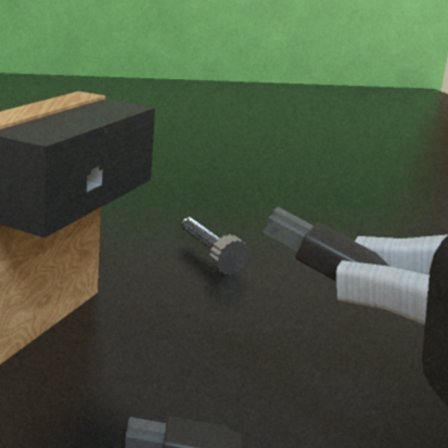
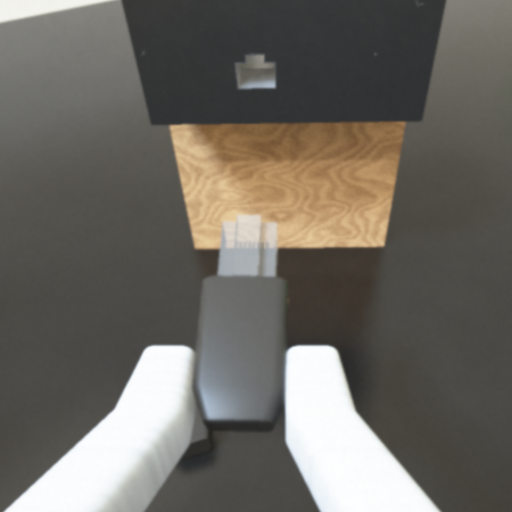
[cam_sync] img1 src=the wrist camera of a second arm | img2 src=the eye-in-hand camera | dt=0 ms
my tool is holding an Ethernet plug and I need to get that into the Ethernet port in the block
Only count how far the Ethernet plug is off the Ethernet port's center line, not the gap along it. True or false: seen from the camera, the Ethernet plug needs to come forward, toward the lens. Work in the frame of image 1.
True

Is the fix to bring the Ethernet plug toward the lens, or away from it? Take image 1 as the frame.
Toward the lens, 1.8 mm.

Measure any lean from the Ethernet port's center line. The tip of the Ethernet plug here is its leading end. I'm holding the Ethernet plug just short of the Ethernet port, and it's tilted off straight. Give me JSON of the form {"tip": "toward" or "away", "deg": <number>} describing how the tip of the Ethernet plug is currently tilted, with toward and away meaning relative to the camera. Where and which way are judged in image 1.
{"tip": "toward", "deg": 5}

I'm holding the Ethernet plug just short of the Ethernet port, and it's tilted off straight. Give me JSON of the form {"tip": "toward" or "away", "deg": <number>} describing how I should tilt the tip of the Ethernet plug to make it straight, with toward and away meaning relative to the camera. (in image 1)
{"tip": "away", "deg": 5}

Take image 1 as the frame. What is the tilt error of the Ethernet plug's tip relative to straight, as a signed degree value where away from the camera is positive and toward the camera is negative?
-5°

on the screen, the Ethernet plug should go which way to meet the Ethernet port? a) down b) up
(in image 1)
a

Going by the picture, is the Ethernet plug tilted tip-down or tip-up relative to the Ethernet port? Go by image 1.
tip-up

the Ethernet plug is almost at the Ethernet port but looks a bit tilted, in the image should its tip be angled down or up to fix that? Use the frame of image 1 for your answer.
its tip should be angled down.

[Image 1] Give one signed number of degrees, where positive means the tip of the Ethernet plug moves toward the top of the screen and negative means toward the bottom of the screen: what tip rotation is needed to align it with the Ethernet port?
-15
